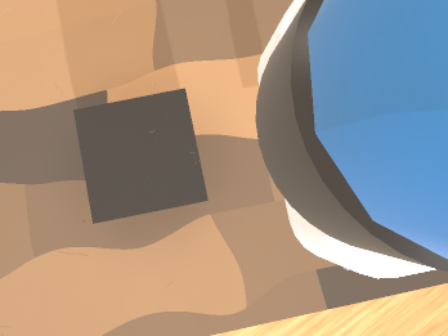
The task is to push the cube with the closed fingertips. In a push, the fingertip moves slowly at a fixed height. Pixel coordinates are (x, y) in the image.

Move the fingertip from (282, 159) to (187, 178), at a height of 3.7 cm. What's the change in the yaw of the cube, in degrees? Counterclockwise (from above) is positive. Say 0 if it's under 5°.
-8
